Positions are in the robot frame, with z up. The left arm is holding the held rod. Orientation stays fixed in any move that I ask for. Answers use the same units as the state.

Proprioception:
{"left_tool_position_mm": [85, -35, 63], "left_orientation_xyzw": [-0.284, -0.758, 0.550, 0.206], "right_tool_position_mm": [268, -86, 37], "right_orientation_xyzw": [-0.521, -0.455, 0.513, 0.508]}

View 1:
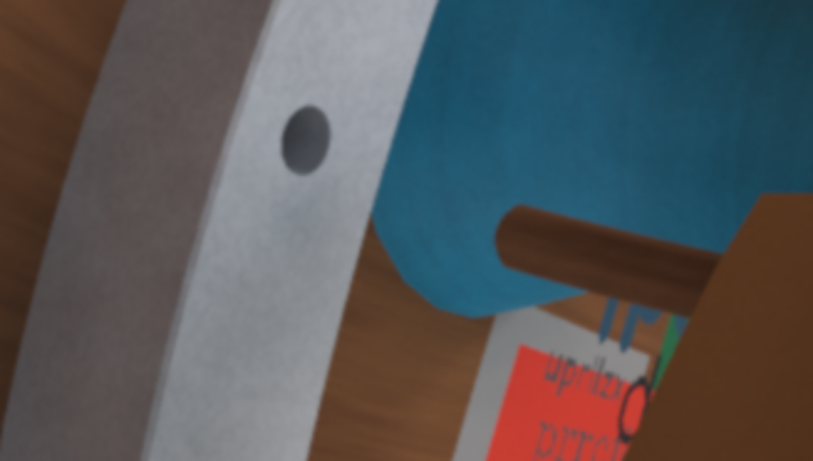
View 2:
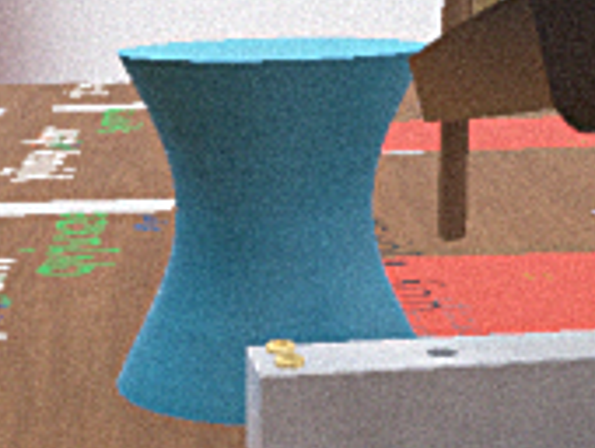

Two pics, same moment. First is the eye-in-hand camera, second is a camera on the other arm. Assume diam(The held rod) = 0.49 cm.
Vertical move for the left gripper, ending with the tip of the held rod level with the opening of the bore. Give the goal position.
[85, -35, 44]
